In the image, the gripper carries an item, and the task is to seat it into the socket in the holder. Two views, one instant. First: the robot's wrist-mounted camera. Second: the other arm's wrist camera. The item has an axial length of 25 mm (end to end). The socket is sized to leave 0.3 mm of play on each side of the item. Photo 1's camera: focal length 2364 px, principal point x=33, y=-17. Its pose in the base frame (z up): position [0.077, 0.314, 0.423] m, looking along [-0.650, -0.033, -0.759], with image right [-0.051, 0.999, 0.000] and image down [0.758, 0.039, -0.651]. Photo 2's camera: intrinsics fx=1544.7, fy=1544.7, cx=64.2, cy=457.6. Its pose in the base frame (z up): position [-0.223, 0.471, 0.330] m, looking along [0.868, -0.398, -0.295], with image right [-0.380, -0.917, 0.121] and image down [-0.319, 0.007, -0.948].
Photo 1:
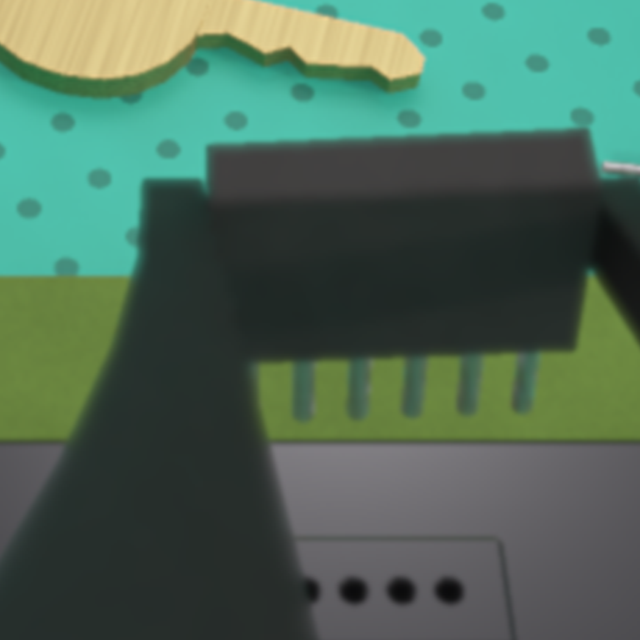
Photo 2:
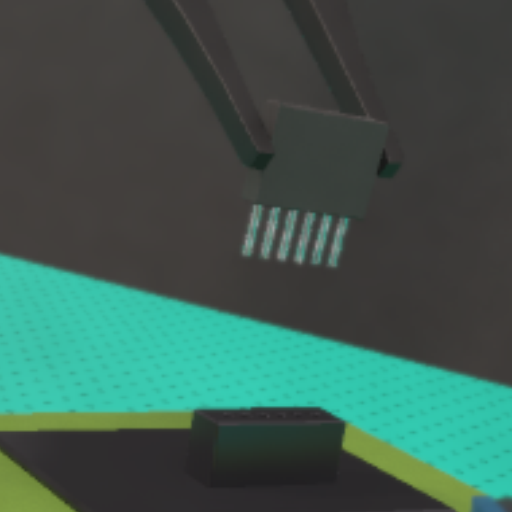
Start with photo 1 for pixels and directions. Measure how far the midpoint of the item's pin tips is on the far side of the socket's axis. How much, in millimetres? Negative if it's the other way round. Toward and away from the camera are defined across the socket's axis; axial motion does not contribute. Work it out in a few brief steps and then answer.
Photo 1: lower end at x=384, y=410, socket at x=329, y=590
Photo 2: lower end at x=289, y=260, socket at x=270, y=414
Let g be the gap along the axis, d the offset away from photo 1's camera, and s the offset to the right in photo 1
s ≈ 1.1 mm
In photo 1 it looks 11.9 mm out along the axis: 0.45 g + 0.89 d - 0.01 s = 11.9
In photo 2 it looks 26.0 mm out along the axis: 0.97 g - 0.24 d - 0.08 s = 26.0
Solving: g = 26.8 mm, d = -0.2 mm
=> -0.2
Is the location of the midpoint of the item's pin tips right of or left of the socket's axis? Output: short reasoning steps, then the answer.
Lower end at x=384, y=410, socket at x=329, y=590
Gap along the axis ≈ 26.8 mm
Pushed straight in, it lands at x=343, y=598
Its miss has a component of 15.1 px right
Scale that way ≈ 13.9 px/mm
Offset = 15.1 / 13.9 = 1.1 mm
=> right
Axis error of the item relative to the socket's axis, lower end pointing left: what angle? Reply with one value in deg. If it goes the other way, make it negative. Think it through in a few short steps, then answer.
Lower end at x=384, y=410
20 mm back along its center line: x=397, y=217
If it were straight, that would be at x=423, y=232
The difference has a component of 28.8 px left
At about 17.46 px/mm, that's 28.8 / 17.46 = 1.6 mm
Its back end leans asin(1.6 / 20) = 5° that way, so its lower end points right
=> -5
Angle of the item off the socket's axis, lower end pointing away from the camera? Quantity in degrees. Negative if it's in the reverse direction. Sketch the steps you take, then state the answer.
If it were straight, the item would be seen about 31° from end-on
It's seen about 34° from end-on
Its back end leans 34 - 31 = 3° away from the camera, so its lower end points towards the camera
=> -3
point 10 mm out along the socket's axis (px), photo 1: x=343, y=525
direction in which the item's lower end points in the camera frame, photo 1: [0.07, 0.69, 0.72]
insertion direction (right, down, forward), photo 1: [0.00, 0.65, 0.76]
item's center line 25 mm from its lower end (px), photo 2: x=328, y=111
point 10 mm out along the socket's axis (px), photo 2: x=280, y=358
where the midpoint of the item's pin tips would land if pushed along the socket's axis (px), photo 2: x=264, y=413
